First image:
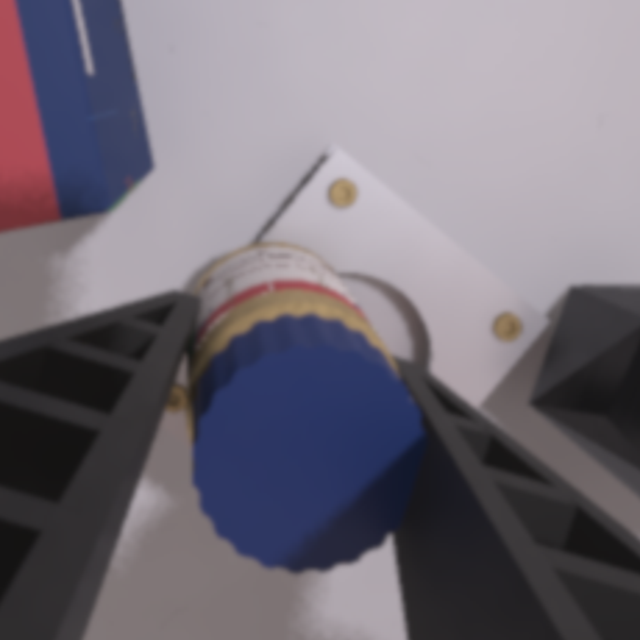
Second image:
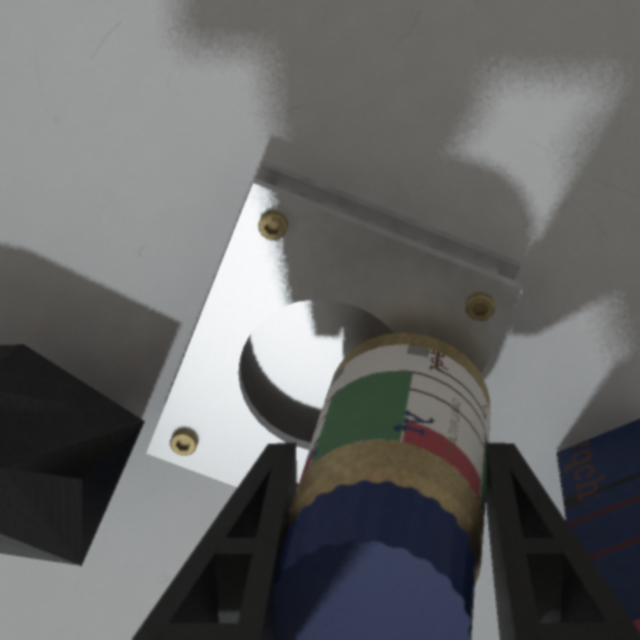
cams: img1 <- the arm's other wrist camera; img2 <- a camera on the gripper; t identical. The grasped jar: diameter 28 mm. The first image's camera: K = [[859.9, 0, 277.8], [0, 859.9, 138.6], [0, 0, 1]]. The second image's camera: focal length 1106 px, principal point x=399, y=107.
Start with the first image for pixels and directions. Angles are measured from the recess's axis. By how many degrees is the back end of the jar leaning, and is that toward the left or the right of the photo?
3°, toward the right.
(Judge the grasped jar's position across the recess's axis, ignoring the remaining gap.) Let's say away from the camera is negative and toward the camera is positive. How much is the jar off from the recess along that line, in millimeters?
+10.1 mm
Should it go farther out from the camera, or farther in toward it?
Farther out from the camera, 10.1 mm.
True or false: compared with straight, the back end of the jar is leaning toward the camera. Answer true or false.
false
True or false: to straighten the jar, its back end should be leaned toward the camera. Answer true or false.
true
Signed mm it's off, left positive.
11.3 mm
